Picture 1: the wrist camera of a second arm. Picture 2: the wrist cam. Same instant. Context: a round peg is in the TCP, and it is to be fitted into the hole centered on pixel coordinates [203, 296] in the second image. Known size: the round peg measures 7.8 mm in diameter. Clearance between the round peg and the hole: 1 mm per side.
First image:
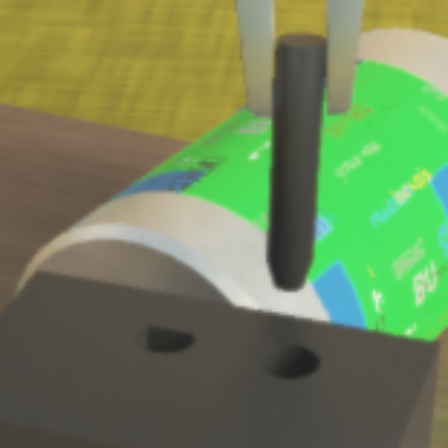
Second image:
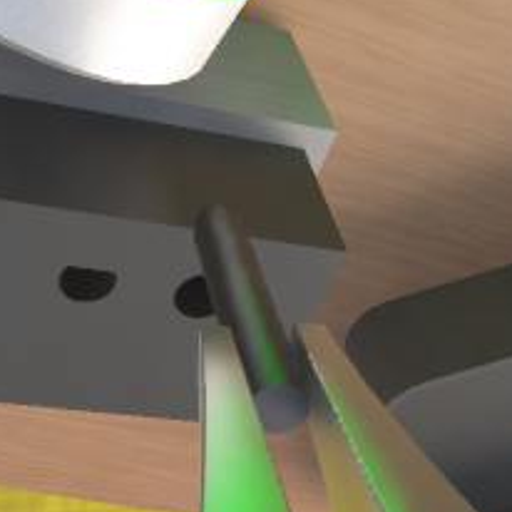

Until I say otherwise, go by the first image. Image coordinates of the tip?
(288, 285)
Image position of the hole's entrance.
(287, 360)
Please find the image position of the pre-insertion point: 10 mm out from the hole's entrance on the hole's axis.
(290, 304)
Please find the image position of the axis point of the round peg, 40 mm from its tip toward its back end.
(301, 45)
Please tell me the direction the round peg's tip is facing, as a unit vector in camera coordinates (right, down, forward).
[0.03, 0.91, 0.40]
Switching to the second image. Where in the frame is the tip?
(213, 216)
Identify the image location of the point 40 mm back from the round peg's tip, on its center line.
(276, 404)
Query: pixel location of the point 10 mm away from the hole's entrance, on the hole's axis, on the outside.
(213, 341)
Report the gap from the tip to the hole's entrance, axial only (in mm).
2 mm
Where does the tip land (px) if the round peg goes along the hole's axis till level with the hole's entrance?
(211, 206)
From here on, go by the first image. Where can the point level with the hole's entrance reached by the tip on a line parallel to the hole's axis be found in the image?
(287, 298)
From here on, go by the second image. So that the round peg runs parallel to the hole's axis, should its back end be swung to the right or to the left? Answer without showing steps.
Left
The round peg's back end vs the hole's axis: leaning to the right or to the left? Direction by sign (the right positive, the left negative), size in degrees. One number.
1.6
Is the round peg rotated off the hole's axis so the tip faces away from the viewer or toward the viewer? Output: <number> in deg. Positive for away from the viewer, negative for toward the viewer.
5.6
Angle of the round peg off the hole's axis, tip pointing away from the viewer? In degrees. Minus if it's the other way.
5.6
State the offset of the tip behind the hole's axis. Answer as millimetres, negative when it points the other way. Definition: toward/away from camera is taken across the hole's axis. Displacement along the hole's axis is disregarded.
-18
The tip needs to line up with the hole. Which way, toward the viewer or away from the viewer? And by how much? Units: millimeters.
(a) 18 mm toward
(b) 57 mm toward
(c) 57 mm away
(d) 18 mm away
d
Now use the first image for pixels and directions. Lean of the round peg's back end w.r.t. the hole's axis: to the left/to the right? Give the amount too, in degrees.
0.0°
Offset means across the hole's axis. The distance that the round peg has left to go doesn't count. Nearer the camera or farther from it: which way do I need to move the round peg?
Nearer the camera.
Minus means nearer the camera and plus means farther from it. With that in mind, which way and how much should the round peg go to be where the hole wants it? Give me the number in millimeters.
-19 mm
